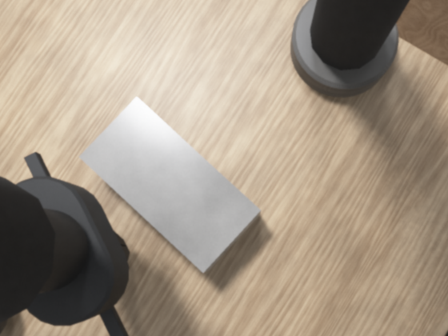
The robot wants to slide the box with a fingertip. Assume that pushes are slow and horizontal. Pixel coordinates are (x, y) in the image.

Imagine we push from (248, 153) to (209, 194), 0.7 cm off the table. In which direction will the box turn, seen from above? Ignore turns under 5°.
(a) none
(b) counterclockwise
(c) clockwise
c
